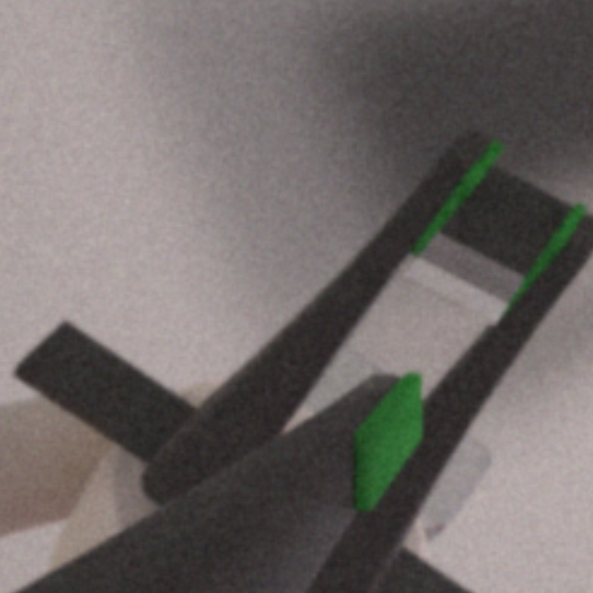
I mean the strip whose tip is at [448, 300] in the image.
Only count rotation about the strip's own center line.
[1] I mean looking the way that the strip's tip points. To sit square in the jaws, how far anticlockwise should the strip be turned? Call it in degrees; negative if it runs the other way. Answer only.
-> 13

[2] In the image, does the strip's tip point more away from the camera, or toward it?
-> toward
